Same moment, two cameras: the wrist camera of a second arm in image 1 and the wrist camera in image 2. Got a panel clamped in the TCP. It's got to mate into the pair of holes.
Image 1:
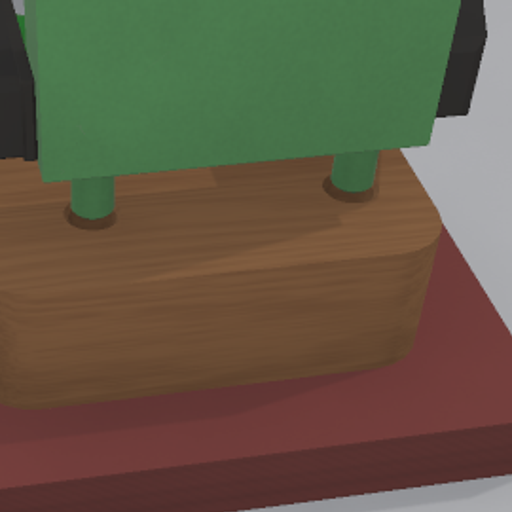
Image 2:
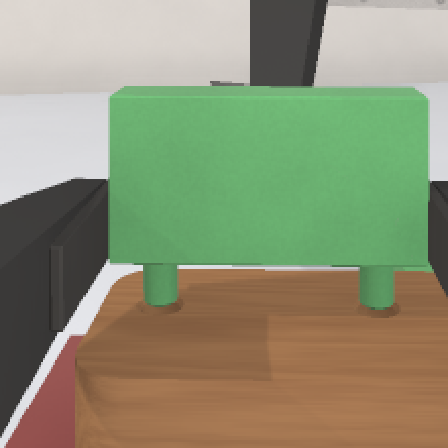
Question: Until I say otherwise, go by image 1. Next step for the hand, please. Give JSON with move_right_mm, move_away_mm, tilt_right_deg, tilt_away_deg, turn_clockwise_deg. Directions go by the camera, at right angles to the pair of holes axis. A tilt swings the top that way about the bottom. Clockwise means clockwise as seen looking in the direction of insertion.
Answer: {"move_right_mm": 0.0, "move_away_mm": 0.0, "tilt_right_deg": 0, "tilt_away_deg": 0, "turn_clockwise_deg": 0}
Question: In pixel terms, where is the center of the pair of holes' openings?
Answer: (223, 199)
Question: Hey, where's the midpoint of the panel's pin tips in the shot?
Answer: (223, 196)
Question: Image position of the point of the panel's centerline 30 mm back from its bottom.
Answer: (240, 8)
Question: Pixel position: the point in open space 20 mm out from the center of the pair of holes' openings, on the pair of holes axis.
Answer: (233, 80)
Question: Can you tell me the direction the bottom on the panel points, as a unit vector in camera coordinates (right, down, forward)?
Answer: [-0.01, 0.67, 0.74]
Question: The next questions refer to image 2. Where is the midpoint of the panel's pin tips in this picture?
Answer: (268, 302)
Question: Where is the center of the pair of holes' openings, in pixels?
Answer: (268, 306)
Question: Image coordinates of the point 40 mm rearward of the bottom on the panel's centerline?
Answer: (268, 94)
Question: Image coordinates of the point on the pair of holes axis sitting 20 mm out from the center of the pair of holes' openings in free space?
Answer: (268, 202)
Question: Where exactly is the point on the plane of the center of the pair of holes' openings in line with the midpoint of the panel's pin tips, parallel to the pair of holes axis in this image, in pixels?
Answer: (268, 306)
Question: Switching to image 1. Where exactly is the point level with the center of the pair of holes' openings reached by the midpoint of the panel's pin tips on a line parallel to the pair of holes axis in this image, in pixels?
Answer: (223, 199)
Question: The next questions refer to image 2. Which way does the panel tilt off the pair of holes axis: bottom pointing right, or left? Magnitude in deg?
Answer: 0.0 deg
